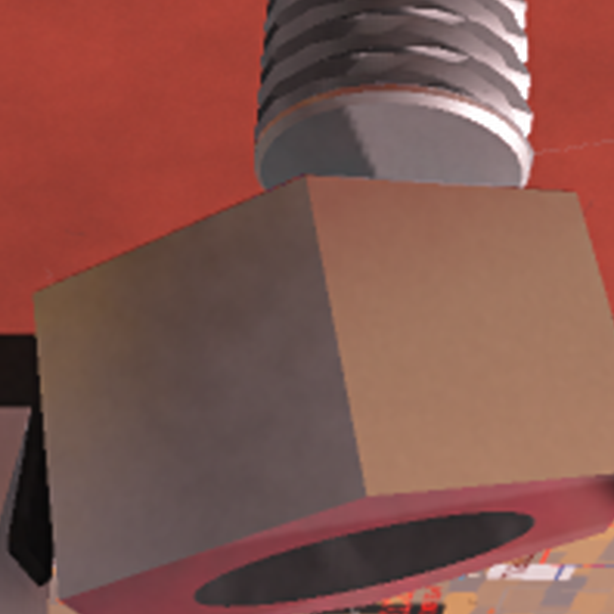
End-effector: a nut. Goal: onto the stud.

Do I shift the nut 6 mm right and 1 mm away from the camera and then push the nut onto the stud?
No. Tilt the nut's rear end 13° left and 7° towards the camera, pivoting on its leading end. Then make that move, and push it straight on.
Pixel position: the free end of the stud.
(391, 177)
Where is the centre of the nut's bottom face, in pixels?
(316, 291)
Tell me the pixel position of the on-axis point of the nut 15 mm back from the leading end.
(353, 485)
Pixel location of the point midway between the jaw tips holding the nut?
(344, 357)
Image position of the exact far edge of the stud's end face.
(386, 240)
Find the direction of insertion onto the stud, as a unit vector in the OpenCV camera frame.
[0.00, -0.81, 0.58]
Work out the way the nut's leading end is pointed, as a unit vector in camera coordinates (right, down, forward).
[-0.21, -0.86, 0.45]
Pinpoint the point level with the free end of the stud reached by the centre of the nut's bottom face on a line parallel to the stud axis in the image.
(324, 165)
